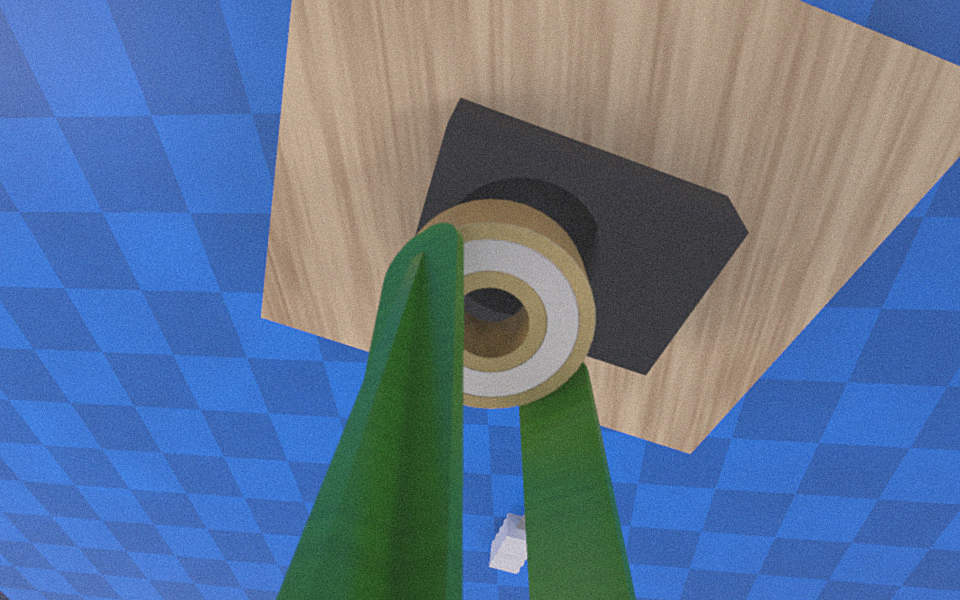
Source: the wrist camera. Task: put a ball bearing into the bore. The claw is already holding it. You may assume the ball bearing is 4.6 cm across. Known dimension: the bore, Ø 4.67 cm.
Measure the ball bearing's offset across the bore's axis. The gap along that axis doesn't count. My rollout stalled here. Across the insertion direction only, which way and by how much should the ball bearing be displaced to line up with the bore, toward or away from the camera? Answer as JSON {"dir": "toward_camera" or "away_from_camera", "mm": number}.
{"dir": "away_from_camera", "mm": 5}
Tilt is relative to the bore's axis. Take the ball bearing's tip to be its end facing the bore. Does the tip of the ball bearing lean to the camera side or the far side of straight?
It leans to the far side, by 10°.
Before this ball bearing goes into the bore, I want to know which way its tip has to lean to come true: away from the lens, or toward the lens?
Toward the lens
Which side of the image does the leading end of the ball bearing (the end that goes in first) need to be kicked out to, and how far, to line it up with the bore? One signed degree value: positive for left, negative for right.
-3°
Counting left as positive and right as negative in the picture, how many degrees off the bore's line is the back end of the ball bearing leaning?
-3°
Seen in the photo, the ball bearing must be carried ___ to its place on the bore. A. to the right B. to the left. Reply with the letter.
A
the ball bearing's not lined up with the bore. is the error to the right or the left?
to the left
